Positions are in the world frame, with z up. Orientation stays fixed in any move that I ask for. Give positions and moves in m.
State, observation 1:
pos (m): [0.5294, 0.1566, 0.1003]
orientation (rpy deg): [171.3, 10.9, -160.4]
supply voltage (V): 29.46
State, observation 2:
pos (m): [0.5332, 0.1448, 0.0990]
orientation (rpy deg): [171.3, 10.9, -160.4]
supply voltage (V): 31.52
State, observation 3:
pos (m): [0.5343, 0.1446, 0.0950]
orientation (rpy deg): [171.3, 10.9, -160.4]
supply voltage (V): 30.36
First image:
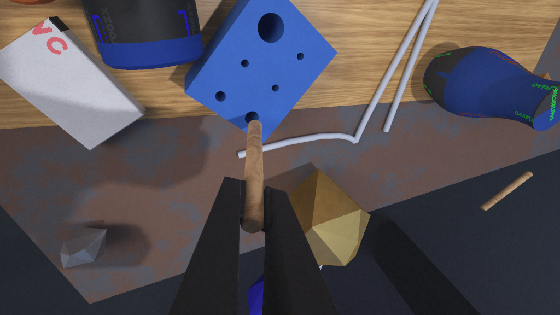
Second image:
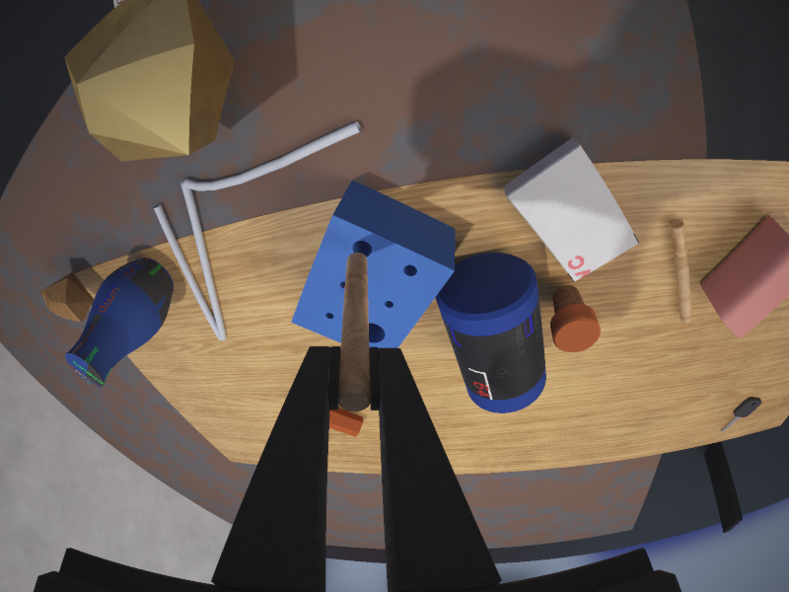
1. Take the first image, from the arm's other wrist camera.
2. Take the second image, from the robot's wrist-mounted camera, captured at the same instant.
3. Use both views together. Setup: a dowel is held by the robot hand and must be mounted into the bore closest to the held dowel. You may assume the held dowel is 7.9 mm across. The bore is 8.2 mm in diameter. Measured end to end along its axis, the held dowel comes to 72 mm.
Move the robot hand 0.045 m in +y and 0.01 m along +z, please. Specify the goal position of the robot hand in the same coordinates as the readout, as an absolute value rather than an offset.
[0.5343, 0.1896, 0.1050]
